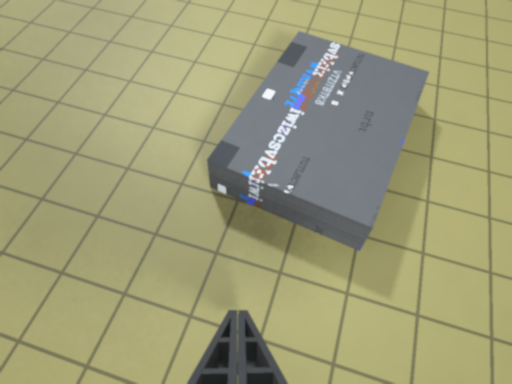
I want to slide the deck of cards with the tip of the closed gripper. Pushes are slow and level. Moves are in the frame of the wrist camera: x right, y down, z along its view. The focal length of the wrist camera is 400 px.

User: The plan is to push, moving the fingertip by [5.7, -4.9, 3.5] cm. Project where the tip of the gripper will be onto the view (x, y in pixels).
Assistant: [380, 173]

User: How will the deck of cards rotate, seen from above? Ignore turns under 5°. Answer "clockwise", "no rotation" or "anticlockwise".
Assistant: anticlockwise
